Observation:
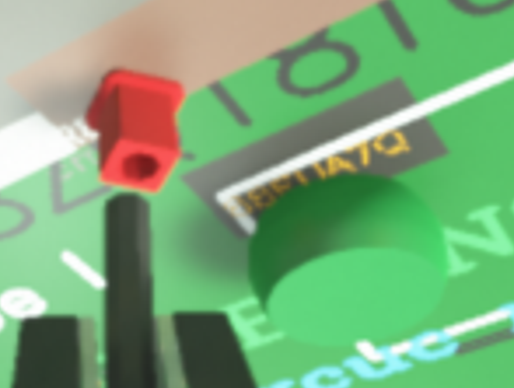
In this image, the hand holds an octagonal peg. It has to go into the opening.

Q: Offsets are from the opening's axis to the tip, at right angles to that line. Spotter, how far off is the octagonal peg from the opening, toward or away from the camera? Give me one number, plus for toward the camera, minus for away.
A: +11.7 mm
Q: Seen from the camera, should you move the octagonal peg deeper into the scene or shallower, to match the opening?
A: Deeper
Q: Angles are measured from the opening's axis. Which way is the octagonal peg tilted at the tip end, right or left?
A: Right
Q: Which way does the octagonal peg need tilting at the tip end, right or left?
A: Left
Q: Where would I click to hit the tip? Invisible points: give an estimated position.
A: (126, 208)
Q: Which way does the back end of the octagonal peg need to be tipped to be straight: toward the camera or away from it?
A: The back end needs to be tipped away from the camera.
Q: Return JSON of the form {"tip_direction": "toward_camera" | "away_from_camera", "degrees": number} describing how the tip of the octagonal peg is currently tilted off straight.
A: {"tip_direction": "away_from_camera", "degrees": 4}
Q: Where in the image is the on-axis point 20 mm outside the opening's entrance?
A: (147, 262)
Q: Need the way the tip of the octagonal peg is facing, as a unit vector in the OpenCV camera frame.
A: [0.03, -0.73, 0.68]
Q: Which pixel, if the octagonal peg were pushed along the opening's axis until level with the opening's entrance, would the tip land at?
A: (120, 120)
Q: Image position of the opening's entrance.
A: (139, 167)
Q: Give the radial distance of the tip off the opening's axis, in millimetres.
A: 11.9 mm
